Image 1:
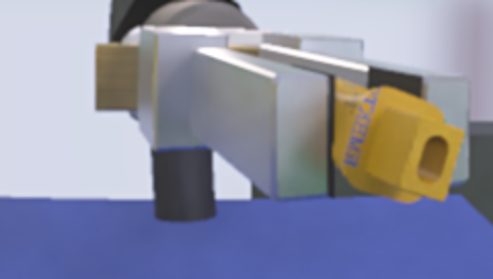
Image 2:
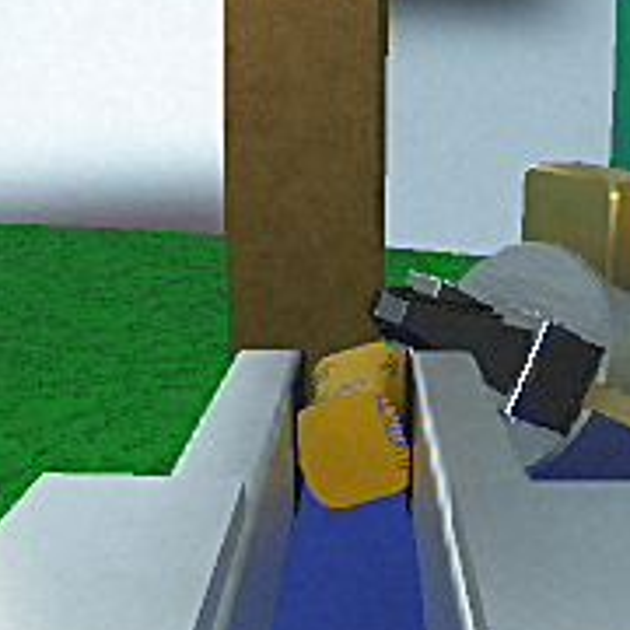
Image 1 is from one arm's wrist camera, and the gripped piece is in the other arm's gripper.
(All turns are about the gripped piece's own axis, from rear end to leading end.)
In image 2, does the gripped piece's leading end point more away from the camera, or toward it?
Away

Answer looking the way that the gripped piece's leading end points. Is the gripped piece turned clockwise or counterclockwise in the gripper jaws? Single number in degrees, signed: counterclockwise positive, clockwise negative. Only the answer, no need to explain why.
+18.8

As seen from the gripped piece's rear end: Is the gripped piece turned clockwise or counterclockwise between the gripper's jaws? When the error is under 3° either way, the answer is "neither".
Counterclockwise
